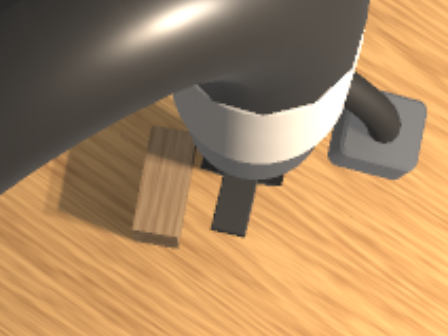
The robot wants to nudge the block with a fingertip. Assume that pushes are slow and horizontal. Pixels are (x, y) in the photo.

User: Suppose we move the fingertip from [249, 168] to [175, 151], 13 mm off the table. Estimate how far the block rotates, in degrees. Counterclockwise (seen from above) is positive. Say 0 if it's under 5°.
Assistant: 30

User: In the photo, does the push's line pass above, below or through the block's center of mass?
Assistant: Above it

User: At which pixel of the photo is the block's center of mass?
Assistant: [165, 187]

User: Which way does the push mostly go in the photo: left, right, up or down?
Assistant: left
